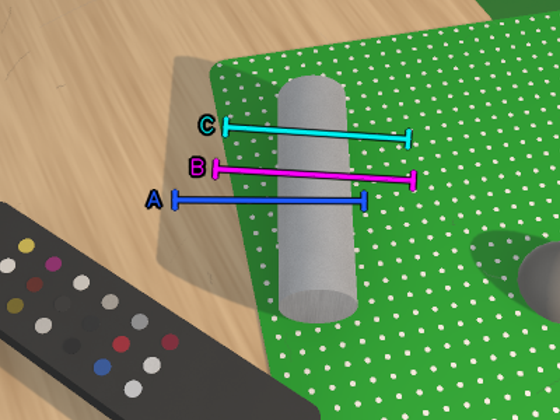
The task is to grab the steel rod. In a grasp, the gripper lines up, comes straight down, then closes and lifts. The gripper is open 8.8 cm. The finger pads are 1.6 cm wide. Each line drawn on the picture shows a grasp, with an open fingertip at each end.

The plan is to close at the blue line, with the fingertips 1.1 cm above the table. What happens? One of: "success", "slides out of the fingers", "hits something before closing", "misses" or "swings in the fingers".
success
